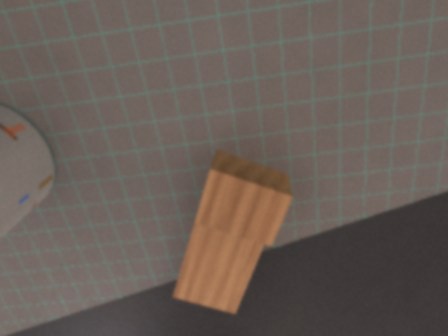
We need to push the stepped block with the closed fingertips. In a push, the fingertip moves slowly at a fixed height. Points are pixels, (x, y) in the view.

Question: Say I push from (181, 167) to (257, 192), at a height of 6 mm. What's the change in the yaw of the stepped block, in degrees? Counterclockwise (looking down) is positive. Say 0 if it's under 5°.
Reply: -35
